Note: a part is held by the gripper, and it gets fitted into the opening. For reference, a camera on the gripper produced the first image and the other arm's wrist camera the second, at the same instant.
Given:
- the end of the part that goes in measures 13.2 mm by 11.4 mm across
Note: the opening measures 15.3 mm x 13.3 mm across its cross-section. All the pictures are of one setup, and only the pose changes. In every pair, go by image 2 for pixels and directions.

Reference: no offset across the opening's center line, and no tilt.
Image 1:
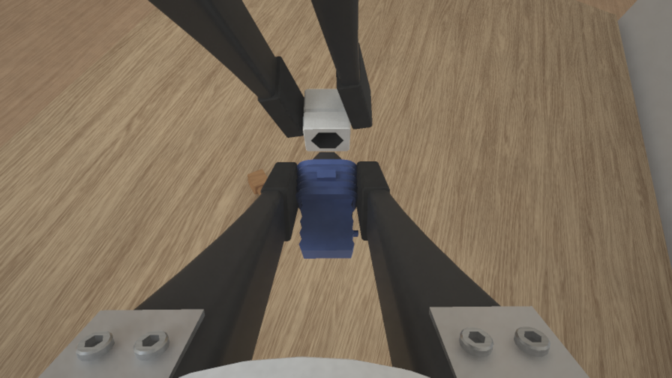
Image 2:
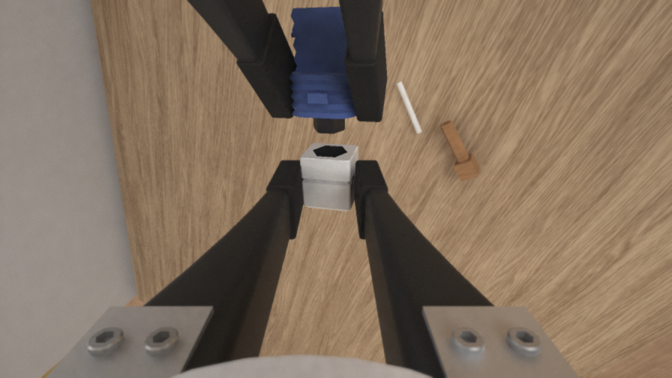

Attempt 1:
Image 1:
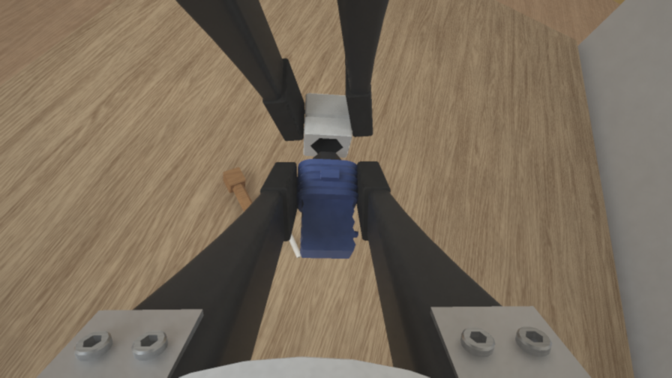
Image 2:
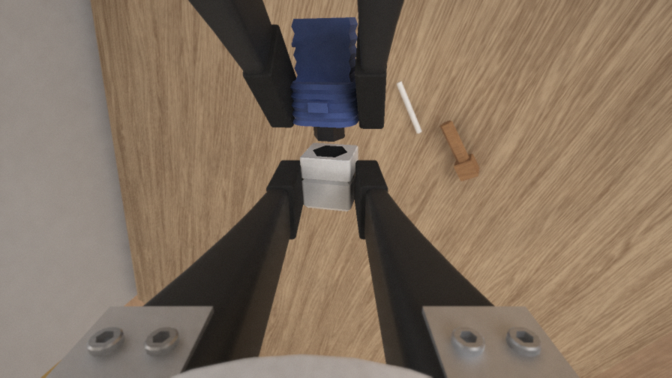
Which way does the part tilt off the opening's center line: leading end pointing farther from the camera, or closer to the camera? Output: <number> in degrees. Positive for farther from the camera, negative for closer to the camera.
0
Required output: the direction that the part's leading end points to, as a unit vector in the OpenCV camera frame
[0.02, 0.89, 0.45]
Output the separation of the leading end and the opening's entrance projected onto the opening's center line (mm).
6.1 mm

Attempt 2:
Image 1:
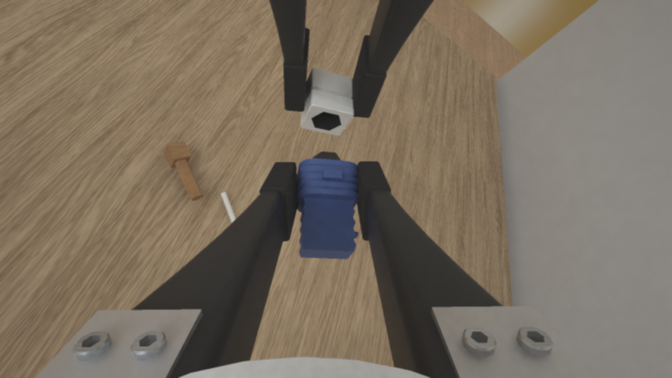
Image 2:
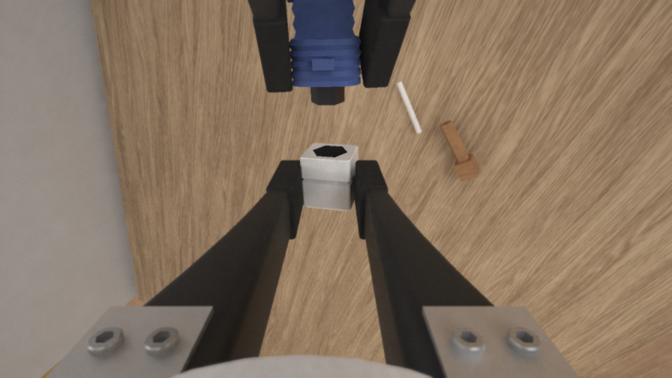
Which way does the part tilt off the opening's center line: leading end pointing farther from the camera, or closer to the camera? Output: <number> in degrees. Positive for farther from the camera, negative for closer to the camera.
0
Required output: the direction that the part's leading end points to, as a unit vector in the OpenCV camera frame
[0.02, 0.89, 0.45]
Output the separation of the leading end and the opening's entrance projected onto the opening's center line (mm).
20.7 mm
